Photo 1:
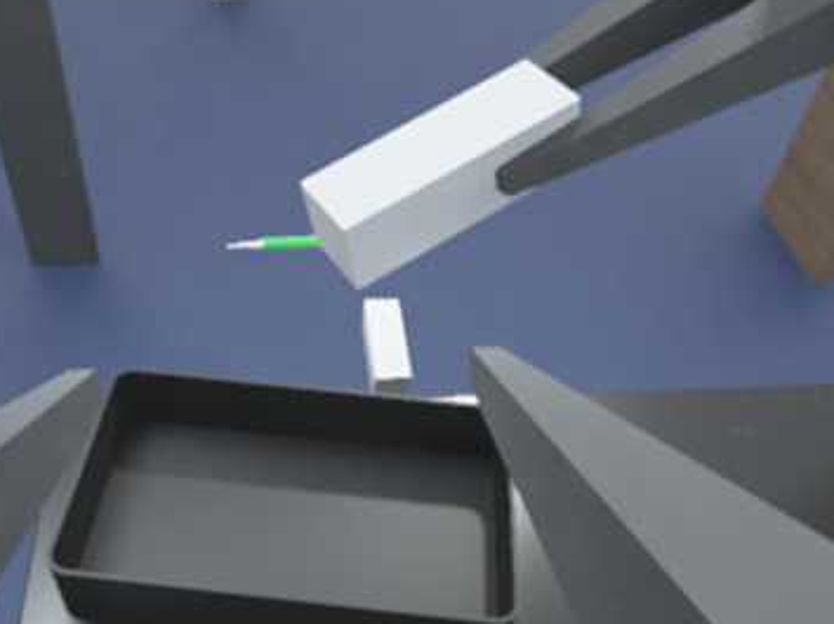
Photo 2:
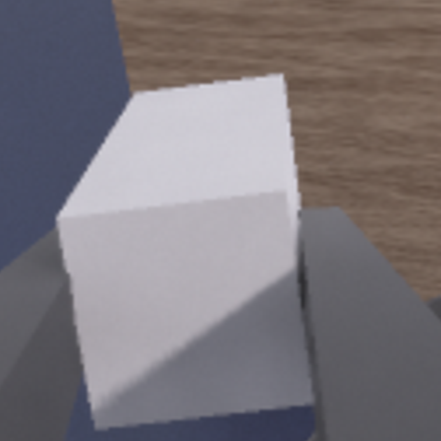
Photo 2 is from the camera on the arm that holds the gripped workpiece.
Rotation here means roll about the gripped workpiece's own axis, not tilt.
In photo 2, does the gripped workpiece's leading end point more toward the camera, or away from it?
Away

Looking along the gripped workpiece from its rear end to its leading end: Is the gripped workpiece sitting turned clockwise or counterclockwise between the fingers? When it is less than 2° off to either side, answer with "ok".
Counterclockwise
